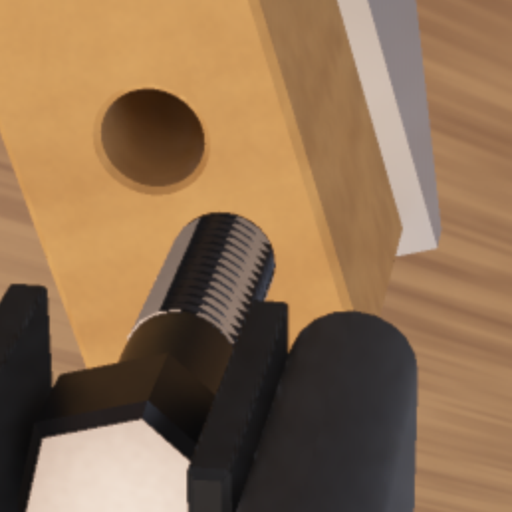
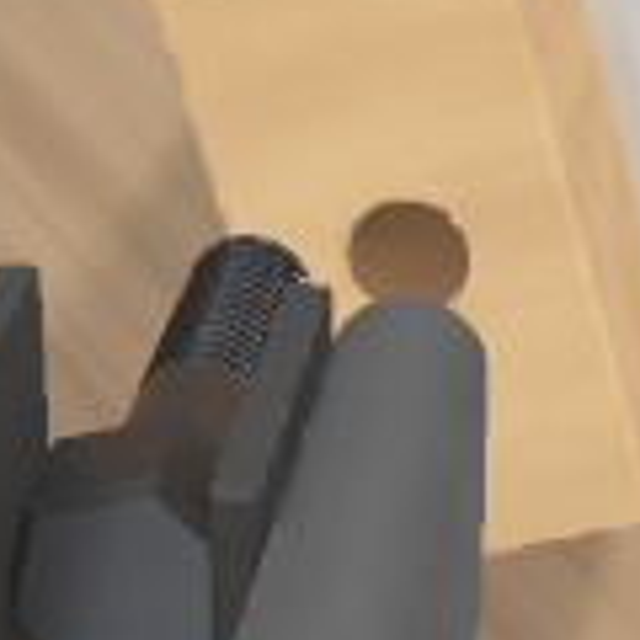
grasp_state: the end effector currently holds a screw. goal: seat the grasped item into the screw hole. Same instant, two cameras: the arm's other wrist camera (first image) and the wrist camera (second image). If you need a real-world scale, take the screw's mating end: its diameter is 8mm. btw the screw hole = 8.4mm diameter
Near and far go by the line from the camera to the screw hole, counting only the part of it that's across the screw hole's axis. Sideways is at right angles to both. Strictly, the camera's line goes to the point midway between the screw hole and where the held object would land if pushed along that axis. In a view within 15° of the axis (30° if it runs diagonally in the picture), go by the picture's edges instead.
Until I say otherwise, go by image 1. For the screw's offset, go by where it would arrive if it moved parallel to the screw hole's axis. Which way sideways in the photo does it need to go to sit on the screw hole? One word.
left
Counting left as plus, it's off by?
-8.9 mm
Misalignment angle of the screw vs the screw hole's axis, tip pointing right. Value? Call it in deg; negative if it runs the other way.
0
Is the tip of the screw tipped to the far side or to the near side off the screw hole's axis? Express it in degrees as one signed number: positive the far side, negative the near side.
0
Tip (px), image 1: [225, 257]
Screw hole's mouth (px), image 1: [151, 140]
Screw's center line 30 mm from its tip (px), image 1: [145, 447]
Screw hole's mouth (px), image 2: [407, 261]
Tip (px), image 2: [252, 289]
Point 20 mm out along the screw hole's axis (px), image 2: [368, 395]
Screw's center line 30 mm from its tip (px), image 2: [157, 525]
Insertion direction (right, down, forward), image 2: [0.03, -0.47, 0.88]
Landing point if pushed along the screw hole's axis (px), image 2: [287, 203]
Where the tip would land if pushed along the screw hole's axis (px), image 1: [253, 189]
